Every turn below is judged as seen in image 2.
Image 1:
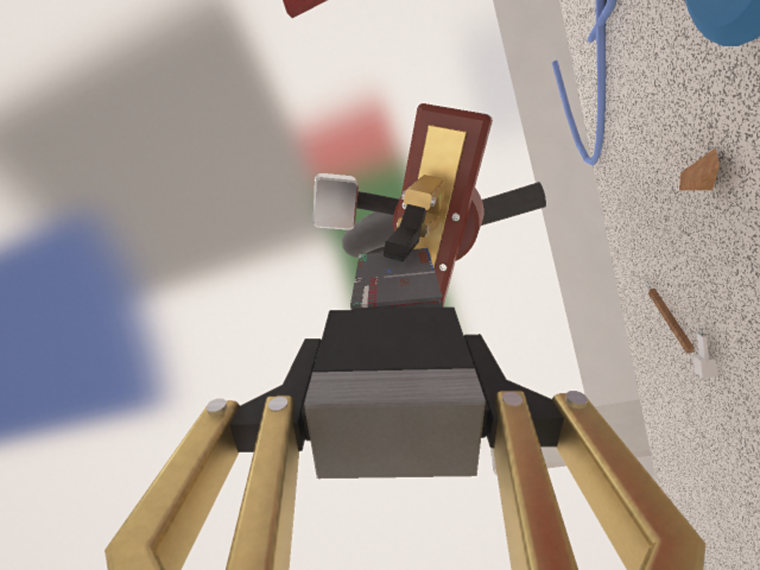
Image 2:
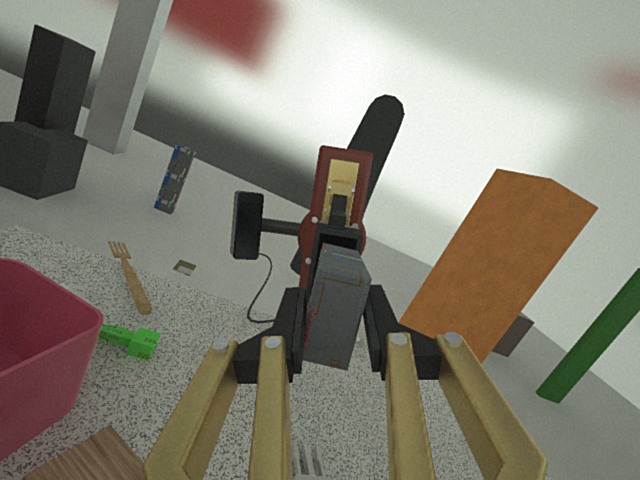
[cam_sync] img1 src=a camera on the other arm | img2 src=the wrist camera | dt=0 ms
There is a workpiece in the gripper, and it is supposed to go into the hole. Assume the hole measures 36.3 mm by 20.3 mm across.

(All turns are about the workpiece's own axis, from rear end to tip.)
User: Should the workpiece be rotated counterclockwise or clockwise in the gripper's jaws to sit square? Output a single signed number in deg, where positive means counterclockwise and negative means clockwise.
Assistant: 15.6

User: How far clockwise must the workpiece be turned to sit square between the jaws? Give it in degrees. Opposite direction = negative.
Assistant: -15.6
